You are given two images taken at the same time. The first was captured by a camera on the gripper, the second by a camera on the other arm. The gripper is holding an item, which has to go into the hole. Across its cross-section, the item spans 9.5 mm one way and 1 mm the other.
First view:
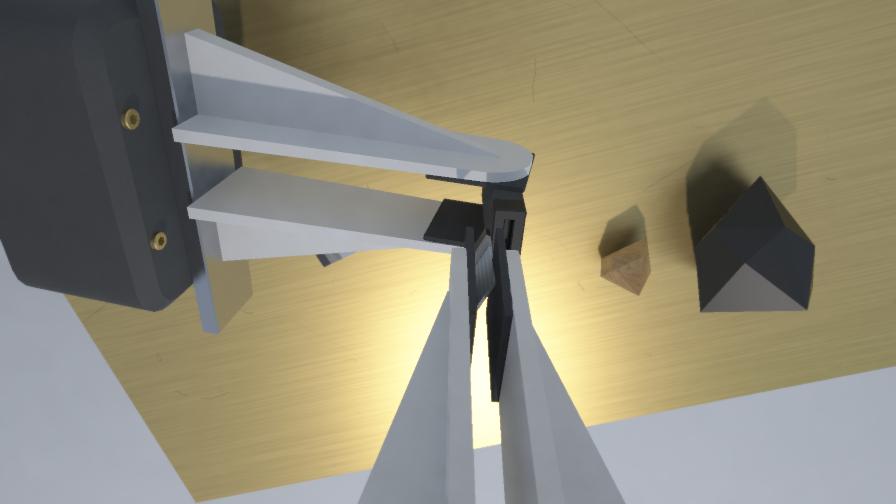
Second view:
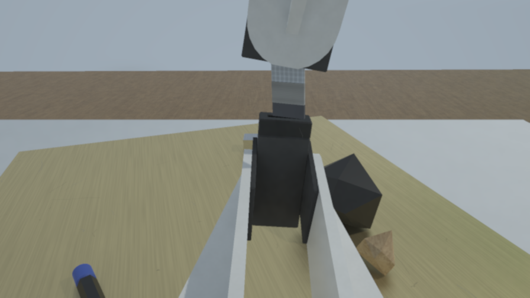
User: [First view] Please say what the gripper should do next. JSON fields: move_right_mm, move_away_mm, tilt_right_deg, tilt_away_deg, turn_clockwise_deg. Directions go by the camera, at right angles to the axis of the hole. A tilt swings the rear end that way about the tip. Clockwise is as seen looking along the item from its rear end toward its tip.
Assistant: {"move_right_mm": 7.0, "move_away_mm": 1.0, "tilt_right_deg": -1, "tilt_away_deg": 7, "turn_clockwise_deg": -27}
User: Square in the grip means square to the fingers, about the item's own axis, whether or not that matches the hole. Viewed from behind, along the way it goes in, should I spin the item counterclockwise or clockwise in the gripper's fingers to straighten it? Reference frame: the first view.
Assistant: counterclockwise
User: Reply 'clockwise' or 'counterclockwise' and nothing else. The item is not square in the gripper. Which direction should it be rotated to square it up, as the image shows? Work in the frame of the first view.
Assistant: counterclockwise
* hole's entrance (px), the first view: (506, 240)
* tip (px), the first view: (476, 245)
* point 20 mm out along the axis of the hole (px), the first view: (514, 290)
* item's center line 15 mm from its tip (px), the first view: (479, 275)
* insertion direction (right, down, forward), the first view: [0.01, -0.53, 0.85]
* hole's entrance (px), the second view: (285, 116)
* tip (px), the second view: (288, 116)
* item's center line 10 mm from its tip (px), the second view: (288, 82)
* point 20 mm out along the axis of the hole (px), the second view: (292, 49)
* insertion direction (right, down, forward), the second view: [-0.07, 0.91, 0.41]
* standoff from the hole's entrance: 2.5 mm
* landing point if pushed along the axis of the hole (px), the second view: (287, 125)
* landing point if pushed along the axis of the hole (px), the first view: (476, 240)
